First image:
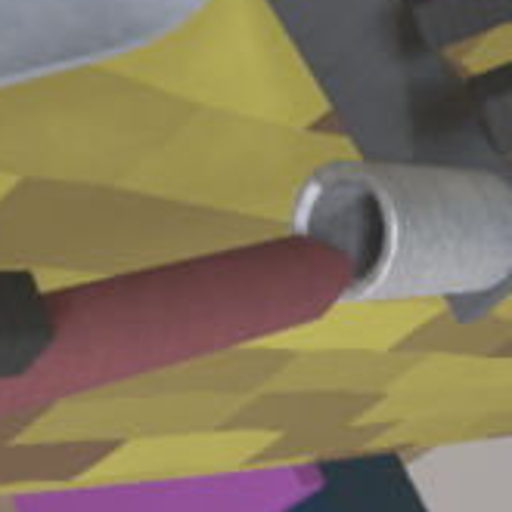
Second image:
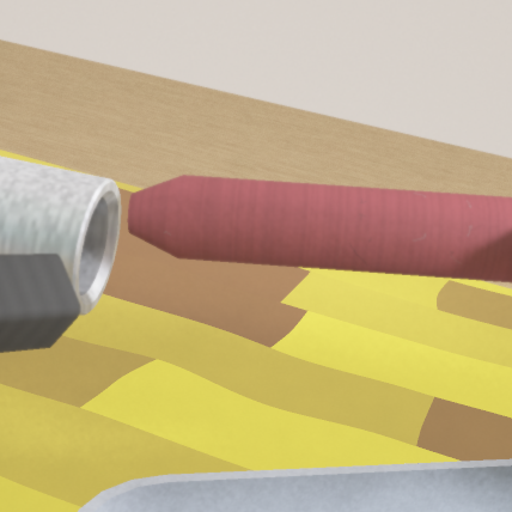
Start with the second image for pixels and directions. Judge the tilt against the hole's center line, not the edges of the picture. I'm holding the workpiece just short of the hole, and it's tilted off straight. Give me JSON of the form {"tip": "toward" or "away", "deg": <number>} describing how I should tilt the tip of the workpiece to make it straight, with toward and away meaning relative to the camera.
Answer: {"tip": "away", "deg": 4}
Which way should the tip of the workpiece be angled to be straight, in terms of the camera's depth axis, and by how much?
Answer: Away from the camera, 4°
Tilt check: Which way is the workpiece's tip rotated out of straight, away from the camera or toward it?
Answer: The tip is rotated 4° toward the camera.
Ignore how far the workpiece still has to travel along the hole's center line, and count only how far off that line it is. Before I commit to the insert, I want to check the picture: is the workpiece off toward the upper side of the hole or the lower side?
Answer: It's off toward the upper side in the picture.
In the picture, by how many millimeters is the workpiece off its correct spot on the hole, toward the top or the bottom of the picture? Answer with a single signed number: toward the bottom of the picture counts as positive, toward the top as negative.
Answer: -7 mm
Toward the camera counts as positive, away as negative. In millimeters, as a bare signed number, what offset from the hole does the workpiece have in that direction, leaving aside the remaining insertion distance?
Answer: 2
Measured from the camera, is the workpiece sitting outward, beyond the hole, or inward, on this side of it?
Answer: Inward
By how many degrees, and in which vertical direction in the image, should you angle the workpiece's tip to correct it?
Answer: 8° up
